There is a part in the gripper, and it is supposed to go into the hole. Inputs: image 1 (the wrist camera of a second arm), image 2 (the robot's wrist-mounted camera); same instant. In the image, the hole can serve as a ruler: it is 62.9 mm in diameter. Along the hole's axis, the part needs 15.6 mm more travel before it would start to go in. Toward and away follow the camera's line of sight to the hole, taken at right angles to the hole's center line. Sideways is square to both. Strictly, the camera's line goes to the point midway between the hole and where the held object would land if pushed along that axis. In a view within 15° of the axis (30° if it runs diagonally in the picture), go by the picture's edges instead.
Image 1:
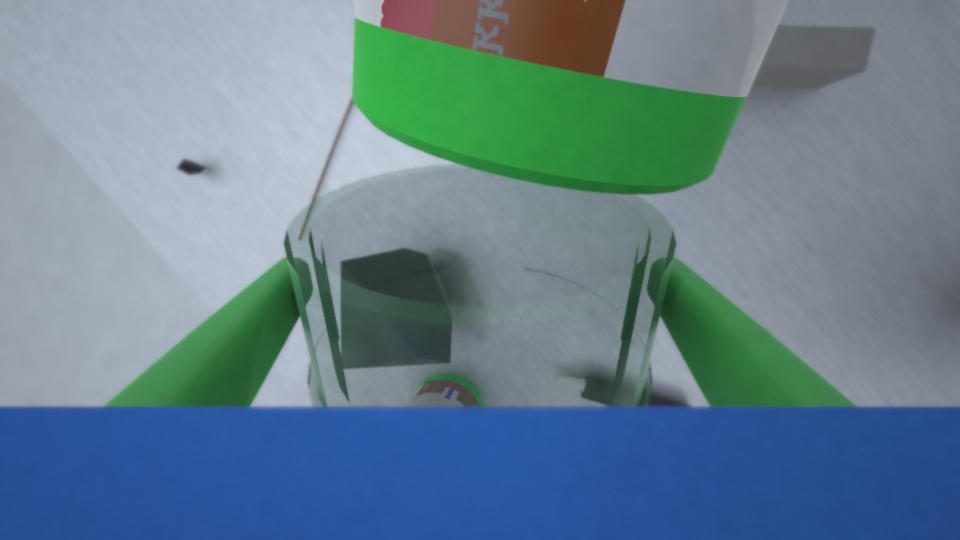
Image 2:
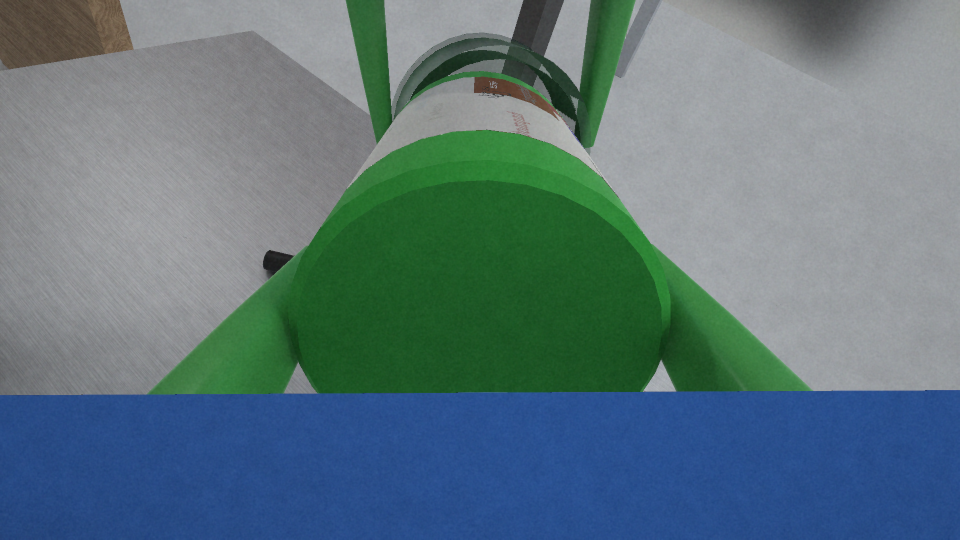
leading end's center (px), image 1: (529, 132)
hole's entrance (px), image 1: (480, 215)
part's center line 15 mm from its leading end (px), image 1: (550, 39)
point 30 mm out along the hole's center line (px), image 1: (480, 42)
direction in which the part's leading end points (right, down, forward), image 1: [-0.17, 0.86, 0.48]
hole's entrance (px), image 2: (495, 155)
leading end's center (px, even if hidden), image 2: (478, 171)
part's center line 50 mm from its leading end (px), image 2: (479, 242)
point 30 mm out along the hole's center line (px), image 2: (516, 185)
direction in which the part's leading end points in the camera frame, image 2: [0.00, -0.51, 0.86]
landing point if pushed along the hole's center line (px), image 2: (471, 157)
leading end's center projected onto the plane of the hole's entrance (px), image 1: (525, 215)

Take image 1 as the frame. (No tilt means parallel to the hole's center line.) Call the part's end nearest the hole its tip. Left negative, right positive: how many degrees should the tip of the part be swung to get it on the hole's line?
10°

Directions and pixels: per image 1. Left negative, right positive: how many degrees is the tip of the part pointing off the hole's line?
-10°
